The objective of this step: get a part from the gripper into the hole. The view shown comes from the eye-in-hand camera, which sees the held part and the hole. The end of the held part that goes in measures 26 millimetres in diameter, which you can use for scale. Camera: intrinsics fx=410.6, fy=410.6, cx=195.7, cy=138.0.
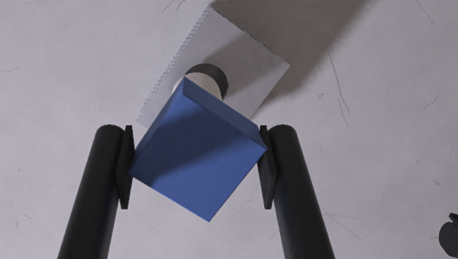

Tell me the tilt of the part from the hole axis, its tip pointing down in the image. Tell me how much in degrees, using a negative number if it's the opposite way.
0
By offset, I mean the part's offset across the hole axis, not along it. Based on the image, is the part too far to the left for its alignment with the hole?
Yes
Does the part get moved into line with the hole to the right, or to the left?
right
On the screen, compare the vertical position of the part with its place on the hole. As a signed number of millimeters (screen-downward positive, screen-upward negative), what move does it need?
-2.8 mm
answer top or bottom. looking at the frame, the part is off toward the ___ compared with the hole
bottom
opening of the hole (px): [204, 86]
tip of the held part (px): [196, 96]
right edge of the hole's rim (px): [228, 86]
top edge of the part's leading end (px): [196, 72]
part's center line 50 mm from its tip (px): [196, 125]
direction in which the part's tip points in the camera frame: [0.00, -0.34, 0.94]
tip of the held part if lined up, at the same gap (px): [205, 91]
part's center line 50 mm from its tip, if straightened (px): [196, 126]
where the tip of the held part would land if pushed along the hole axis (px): [196, 91]
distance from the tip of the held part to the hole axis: 5.6 mm
